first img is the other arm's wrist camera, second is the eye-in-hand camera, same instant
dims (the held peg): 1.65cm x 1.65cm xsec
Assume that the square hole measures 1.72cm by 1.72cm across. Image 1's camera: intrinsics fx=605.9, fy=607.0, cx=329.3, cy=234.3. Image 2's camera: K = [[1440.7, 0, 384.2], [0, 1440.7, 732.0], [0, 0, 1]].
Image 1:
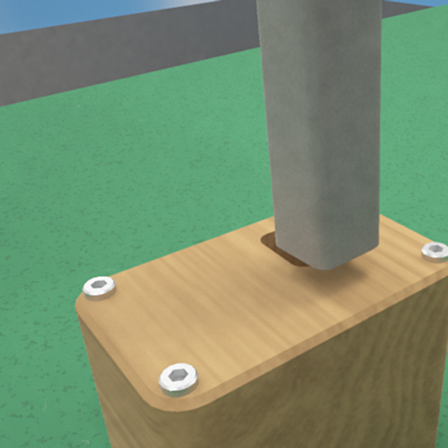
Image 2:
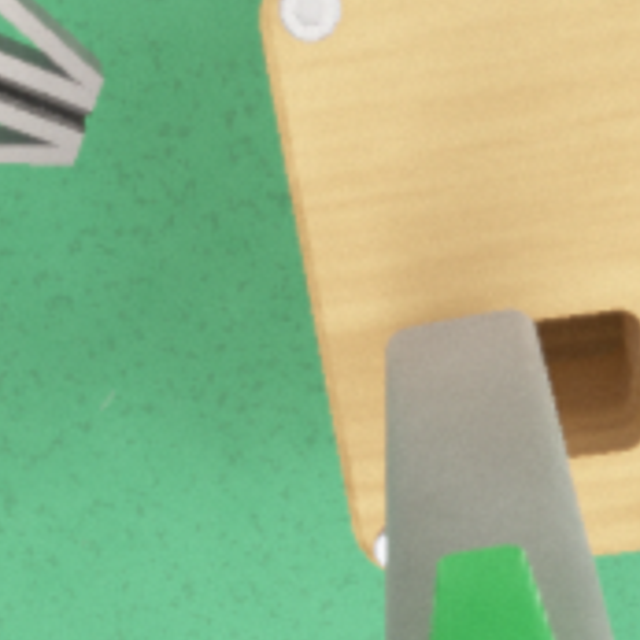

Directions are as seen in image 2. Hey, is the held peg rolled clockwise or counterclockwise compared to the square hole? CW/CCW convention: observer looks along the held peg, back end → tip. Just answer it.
counterclockwise

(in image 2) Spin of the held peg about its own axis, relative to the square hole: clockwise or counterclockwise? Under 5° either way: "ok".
ok

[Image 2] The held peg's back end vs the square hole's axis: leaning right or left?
right

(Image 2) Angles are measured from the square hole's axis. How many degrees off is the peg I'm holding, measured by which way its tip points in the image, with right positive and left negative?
-2°

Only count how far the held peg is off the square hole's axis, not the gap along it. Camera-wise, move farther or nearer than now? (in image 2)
Farther

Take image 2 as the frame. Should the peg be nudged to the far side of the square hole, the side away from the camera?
Yes
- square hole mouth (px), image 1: [308, 240]
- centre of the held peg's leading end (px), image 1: [327, 245]
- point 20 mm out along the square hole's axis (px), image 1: [306, 157]
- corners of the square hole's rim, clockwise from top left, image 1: [254, 238], [314, 215], [362, 243], [300, 270]
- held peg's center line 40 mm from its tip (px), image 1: [320, 42]
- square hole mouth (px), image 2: [572, 388]
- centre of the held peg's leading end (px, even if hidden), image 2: [467, 388]
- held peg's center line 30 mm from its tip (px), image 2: [482, 507]
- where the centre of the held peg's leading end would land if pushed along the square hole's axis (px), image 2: [466, 369]
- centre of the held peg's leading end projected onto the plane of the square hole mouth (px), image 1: [327, 268]
